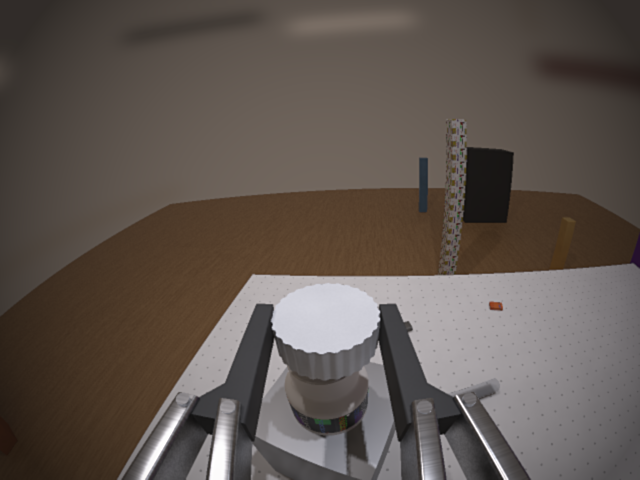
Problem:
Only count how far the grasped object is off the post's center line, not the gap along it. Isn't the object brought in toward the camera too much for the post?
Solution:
Yes
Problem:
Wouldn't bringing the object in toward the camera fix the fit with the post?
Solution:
No
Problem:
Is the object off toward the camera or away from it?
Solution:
toward
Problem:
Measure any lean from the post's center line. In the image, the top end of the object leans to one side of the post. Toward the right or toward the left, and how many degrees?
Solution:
Toward the right, 1.9°
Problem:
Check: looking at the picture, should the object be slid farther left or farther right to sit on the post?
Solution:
Farther left
